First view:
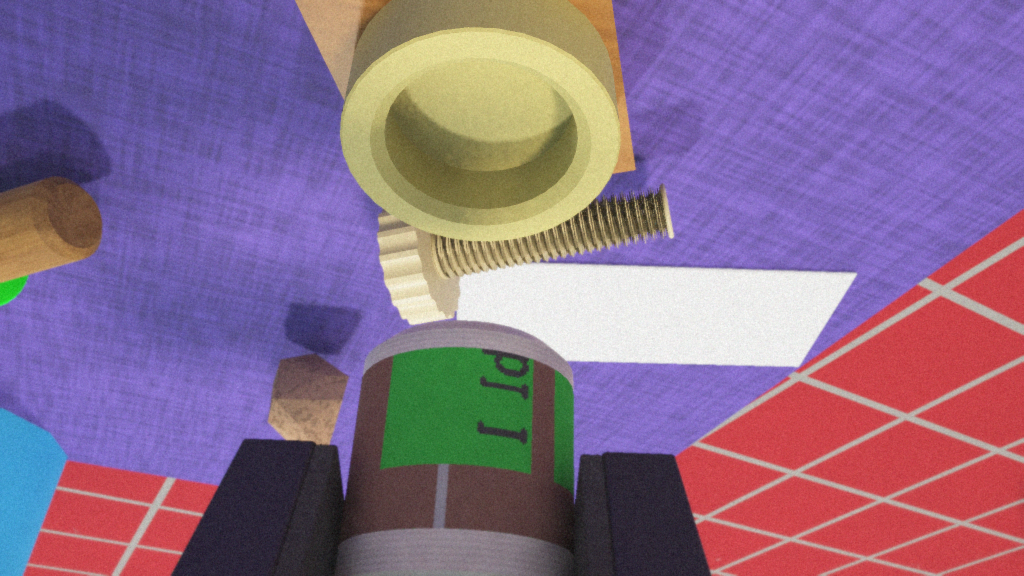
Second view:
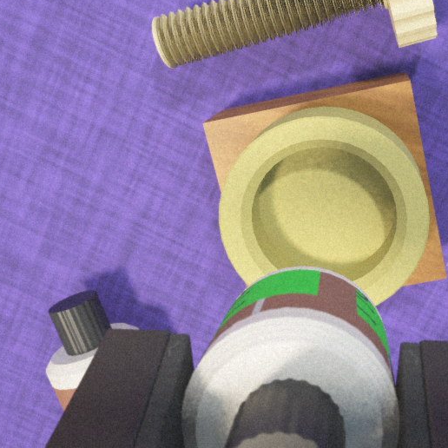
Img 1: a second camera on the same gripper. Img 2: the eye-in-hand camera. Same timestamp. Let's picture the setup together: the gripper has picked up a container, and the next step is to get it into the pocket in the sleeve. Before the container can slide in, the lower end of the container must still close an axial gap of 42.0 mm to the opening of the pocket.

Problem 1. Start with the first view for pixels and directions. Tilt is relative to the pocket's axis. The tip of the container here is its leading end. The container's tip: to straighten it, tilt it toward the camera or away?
Away, by 8°.
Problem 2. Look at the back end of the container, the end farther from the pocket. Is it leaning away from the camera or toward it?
Away
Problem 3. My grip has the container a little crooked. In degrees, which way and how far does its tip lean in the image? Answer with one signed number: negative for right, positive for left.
-2°
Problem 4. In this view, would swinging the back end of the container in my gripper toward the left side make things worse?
Yes
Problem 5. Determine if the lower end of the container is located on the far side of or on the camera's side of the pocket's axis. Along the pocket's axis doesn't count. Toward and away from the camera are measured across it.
camera's side
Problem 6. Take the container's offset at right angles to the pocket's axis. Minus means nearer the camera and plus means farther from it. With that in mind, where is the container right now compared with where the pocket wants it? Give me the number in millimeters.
-5.3 mm
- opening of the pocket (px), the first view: (481, 150)
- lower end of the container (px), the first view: (470, 359)
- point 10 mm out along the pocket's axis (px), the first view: (479, 196)
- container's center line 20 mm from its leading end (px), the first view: (458, 534)
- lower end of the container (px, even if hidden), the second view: (304, 342)
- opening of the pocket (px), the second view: (323, 221)
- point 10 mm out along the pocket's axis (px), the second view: (319, 237)
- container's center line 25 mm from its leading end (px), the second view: (291, 420)
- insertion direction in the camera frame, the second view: [0.04, -0.26, 0.96]
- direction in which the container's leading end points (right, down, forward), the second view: [0.00, -0.13, 0.99]
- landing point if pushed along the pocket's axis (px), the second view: (324, 246)
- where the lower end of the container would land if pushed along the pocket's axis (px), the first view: (478, 124)
